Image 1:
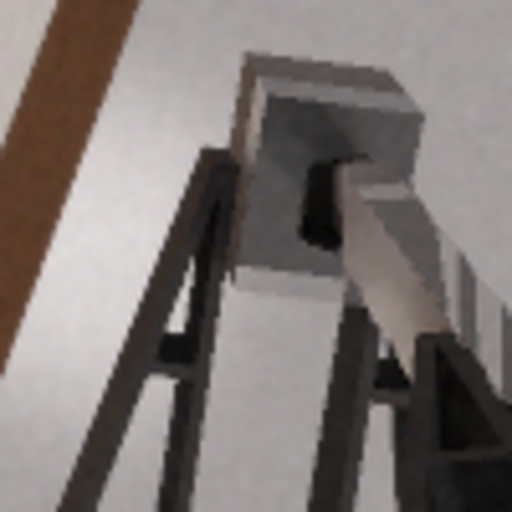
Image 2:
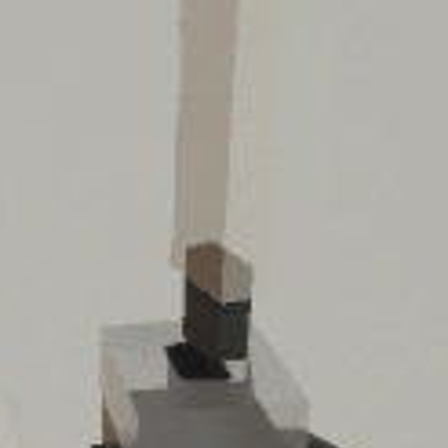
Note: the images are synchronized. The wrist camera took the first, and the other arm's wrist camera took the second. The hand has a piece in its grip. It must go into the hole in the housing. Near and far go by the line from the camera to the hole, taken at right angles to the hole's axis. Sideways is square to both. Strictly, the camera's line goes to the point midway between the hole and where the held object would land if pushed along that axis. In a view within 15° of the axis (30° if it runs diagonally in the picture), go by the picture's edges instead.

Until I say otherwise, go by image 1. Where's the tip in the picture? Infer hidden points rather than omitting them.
(350, 194)

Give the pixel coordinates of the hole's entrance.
(327, 203)

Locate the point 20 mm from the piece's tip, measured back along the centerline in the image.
(388, 248)

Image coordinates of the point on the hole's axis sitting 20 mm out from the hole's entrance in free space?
(355, 257)

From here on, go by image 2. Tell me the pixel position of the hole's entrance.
(196, 360)

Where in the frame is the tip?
(212, 346)

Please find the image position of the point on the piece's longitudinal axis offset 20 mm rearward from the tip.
(220, 189)

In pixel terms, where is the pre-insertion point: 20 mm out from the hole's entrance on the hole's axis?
(196, 204)

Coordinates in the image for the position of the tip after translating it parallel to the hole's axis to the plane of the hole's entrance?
(212, 352)

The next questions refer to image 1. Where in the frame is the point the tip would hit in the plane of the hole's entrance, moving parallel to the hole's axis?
(349, 192)

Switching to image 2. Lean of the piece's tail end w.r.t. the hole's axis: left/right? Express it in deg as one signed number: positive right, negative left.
2

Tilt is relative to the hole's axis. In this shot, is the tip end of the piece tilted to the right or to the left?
It's tilted to the left.

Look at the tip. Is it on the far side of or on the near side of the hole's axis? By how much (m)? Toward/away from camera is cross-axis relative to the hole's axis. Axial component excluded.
far side, 0.0024 m

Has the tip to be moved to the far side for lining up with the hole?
no

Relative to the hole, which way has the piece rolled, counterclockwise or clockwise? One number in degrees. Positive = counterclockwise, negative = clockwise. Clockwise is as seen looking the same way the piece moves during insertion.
13

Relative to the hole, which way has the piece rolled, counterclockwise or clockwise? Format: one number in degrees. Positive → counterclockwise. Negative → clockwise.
13
